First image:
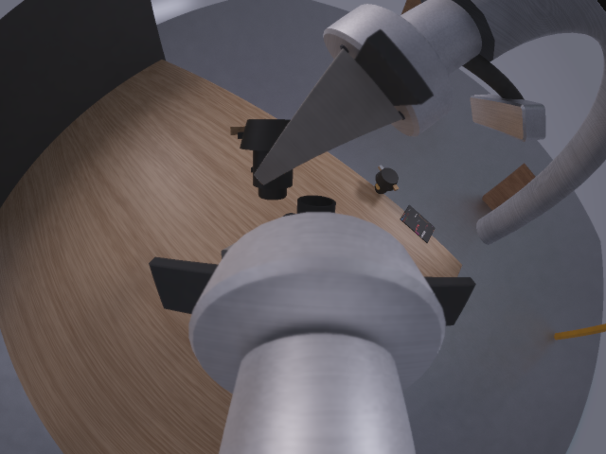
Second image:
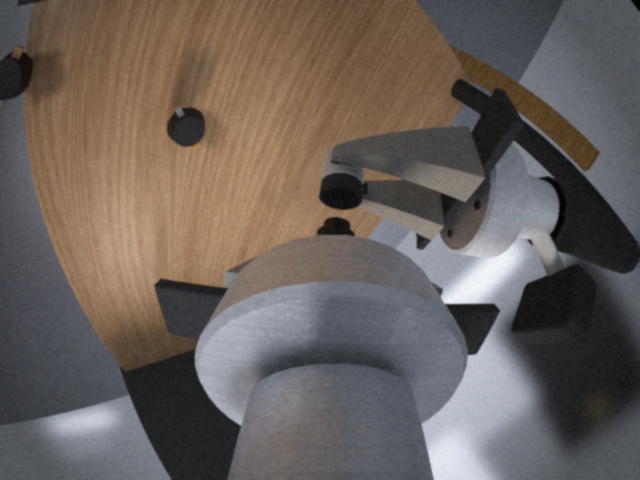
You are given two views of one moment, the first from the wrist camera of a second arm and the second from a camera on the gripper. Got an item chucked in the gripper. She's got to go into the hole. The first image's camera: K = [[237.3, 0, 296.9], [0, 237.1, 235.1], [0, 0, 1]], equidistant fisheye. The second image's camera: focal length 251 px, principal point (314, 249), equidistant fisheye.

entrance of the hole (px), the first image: (316, 200)
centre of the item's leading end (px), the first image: (272, 196)
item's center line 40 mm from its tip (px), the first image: (274, 127)
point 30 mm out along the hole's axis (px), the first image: (320, 149)
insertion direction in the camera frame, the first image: [-0.05, 0.90, 0.44]
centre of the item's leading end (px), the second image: (337, 223)
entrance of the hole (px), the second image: (340, 198)
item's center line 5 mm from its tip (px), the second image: (336, 230)
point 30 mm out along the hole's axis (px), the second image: (334, 252)
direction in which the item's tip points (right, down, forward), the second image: [0.14, -0.92, 0.36]
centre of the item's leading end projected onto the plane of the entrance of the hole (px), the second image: (337, 221)
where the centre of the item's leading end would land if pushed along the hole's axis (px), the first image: (272, 197)
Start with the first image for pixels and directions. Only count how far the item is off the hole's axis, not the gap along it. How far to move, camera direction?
1.7 mm toward the camera.
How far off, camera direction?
1.7 mm too far from the camera.
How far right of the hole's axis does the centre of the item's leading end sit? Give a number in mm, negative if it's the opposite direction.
-26.0
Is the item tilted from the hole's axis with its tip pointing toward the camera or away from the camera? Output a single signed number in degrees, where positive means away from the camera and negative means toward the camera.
0
